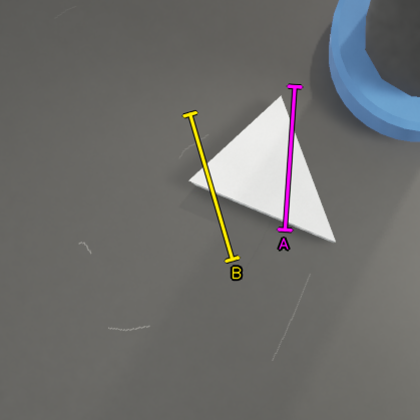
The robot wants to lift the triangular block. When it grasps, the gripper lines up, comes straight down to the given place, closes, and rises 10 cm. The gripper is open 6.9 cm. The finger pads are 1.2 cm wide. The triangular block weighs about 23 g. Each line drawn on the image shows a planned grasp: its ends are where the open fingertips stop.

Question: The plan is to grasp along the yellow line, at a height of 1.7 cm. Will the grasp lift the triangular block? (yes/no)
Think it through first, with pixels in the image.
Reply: Open fingertips: (190, 114) and (232, 259)
Way in: clear.
Between the pads: nothing. They close 0.4 cm short of it.
Answer: no
